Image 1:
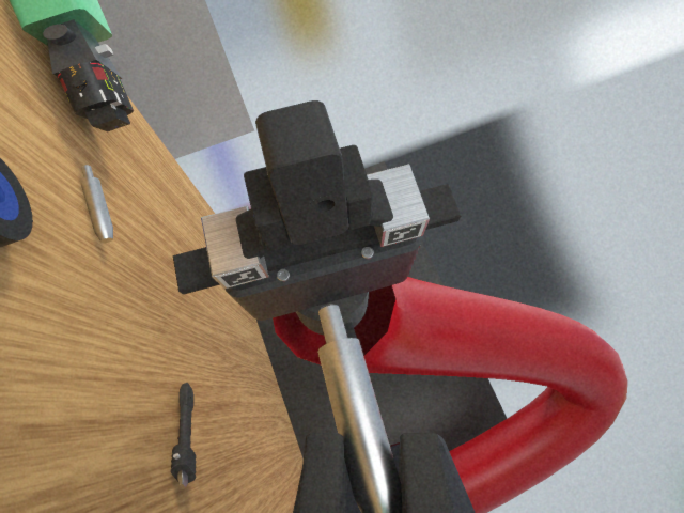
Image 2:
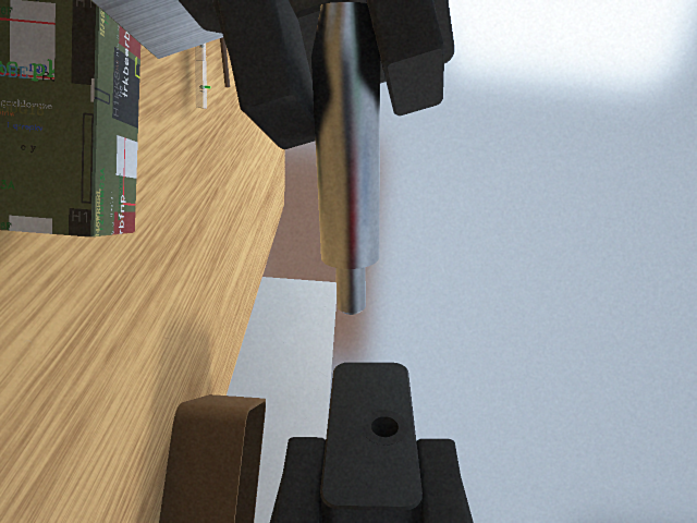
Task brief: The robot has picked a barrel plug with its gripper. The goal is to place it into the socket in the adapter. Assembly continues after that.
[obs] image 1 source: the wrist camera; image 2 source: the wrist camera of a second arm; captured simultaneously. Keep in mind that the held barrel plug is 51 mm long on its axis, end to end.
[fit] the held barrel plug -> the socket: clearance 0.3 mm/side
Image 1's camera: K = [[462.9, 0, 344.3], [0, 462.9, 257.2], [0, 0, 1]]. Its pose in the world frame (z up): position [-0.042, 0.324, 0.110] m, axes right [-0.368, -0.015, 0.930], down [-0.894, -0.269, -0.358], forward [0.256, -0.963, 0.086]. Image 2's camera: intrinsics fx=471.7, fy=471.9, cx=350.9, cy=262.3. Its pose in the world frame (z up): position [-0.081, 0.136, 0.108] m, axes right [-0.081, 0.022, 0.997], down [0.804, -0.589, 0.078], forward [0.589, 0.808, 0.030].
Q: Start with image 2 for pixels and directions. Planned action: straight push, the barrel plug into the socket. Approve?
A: Not yet. Tilt the barrel plug's rear end 2° toward the camera, pivoting on its tip. Shift the barrel plug 6.7 mm right. Then slide it straight in.
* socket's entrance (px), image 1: (324, 206)
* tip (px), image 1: (328, 306)
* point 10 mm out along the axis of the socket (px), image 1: (333, 235)
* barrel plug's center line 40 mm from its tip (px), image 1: (371, 469)
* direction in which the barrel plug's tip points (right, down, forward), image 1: [-0.26, -0.85, 0.46]
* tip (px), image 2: (351, 309)
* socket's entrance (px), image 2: (384, 426)
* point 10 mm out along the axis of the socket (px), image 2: (385, 391)
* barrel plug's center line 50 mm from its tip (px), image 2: (344, 15)
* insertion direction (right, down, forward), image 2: [0.02, 0.90, 0.44]
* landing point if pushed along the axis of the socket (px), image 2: (354, 426)
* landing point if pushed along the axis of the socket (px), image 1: (302, 211)
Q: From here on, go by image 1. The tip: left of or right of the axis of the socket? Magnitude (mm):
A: left, 6.7 mm
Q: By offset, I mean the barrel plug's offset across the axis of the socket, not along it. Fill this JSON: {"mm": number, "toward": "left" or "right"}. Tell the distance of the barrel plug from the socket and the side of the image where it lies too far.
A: {"mm": 6.7, "toward": "left"}
